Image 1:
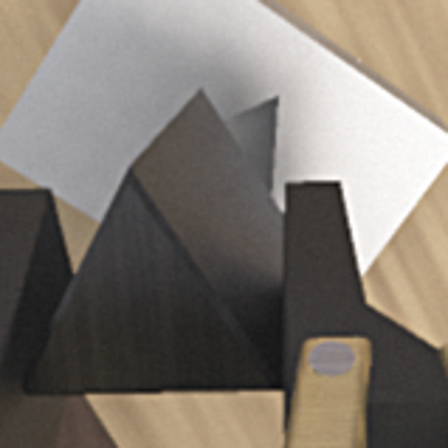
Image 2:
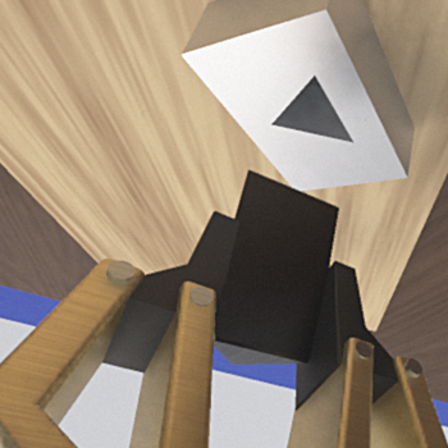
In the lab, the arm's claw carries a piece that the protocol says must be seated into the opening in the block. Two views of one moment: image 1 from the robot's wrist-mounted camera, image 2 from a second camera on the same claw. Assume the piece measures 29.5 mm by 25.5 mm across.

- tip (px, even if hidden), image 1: (209, 197)
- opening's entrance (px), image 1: (226, 171)
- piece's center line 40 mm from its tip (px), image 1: (159, 291)
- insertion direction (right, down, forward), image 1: [-0.07, -0.29, 0.95]
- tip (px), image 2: (285, 199)
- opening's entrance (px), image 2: (313, 116)
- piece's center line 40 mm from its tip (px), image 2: (257, 321)
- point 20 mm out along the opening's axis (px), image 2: (299, 162)
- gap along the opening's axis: 32.7 mm
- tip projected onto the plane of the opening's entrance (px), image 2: (308, 122)
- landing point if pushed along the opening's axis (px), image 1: (226, 151)
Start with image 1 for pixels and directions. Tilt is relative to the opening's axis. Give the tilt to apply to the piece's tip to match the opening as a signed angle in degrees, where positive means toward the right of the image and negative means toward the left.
-3°
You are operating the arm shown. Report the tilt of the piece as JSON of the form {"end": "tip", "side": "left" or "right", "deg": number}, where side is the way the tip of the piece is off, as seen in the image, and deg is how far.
{"end": "tip", "side": "right", "deg": 3}
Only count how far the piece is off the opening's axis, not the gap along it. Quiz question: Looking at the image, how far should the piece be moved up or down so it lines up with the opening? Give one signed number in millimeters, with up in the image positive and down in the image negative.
-3.8 mm
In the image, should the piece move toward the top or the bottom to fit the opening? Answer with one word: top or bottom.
bottom
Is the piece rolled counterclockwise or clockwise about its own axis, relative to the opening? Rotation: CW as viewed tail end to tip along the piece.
counterclockwise
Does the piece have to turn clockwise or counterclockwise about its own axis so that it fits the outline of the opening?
clockwise
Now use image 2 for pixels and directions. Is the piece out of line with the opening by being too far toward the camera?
No
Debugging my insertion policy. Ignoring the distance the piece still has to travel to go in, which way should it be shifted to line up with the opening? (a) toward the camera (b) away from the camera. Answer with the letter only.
a
